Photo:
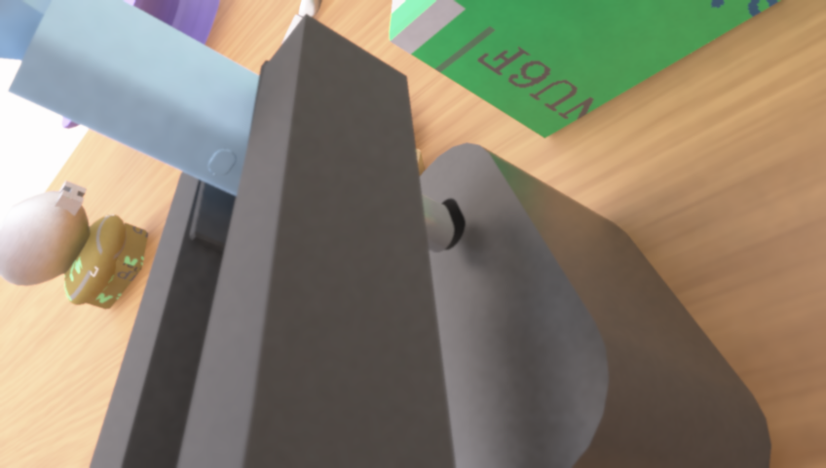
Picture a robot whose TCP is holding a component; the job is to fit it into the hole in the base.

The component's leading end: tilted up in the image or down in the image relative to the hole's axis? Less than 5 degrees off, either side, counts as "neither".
neither
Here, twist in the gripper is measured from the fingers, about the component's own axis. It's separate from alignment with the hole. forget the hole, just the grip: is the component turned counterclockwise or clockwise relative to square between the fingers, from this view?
counterclockwise
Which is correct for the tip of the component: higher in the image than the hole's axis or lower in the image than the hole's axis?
Lower
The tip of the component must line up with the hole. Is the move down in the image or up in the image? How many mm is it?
0.9 mm up
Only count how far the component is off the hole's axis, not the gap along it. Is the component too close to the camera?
Yes.
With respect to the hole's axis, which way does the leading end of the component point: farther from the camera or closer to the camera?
Closer
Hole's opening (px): [448, 223]
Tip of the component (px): [440, 229]
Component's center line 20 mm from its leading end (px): [277, 147]
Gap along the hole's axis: 2.4 mm
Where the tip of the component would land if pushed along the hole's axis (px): [456, 237]
